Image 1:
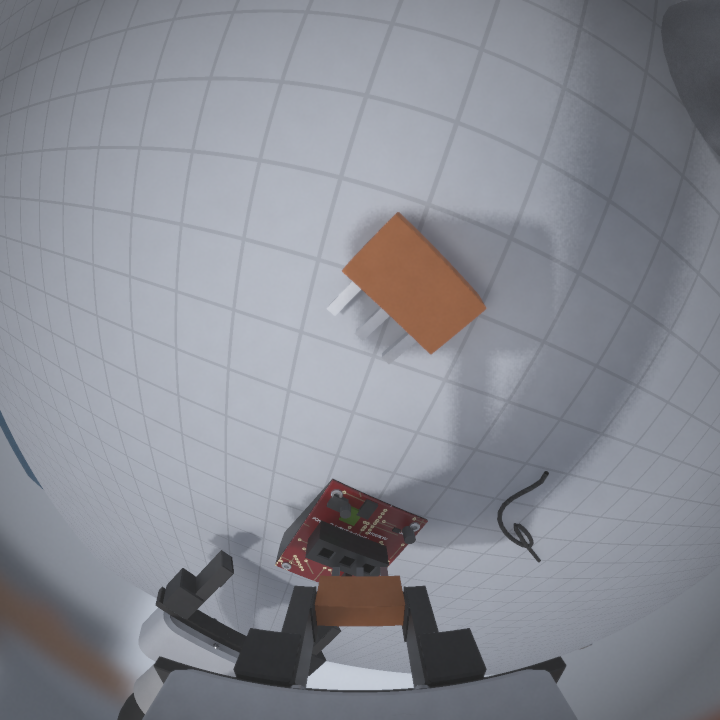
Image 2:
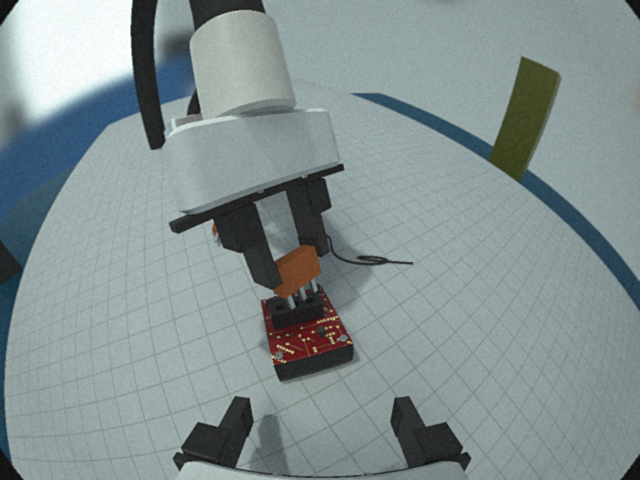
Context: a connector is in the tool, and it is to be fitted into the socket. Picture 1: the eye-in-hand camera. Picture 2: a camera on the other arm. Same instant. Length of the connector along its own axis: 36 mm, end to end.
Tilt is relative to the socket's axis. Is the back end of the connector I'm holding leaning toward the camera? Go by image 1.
Yes.
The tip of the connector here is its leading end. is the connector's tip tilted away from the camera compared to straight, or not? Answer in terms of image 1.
yes
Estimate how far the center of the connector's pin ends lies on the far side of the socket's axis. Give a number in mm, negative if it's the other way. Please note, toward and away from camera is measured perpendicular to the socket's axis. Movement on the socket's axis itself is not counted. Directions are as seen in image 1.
+3.8
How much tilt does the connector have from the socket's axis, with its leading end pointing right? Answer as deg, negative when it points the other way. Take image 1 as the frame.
+2
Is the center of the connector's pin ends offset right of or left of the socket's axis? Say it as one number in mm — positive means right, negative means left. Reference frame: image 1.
+6.2
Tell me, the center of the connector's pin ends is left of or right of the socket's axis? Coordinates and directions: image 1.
Right
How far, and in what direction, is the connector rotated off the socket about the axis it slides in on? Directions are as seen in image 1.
30 degrees counterclockwise
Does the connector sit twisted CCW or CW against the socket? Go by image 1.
It sits twisted 30° CCW.
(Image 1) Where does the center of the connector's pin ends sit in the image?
x=360, y=569
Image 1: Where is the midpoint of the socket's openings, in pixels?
x=347, y=562
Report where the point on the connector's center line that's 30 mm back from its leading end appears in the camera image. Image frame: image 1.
x=360, y=607
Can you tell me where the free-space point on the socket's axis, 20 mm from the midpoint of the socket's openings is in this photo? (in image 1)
x=347, y=591
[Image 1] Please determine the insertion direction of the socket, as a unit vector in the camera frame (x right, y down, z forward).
[-0.03, -0.19, 0.98]
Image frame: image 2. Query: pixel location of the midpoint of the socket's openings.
x=294, y=303
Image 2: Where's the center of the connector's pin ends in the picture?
x=303, y=298
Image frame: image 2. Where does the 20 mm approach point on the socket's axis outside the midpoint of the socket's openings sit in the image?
x=291, y=282
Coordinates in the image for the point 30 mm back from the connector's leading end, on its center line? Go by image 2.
x=292, y=264
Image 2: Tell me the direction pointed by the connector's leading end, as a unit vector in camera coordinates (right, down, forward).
[0.23, 0.92, 0.33]
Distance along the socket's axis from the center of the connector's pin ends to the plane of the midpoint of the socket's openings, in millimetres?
2.4 mm
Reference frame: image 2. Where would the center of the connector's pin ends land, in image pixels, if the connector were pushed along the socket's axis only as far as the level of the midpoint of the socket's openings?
x=304, y=301
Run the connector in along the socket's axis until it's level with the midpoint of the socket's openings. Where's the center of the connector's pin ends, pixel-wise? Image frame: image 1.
x=359, y=566
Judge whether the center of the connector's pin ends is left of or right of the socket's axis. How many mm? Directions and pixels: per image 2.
Right, 7.2 mm
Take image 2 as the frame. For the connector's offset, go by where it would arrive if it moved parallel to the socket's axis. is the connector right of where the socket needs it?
yes
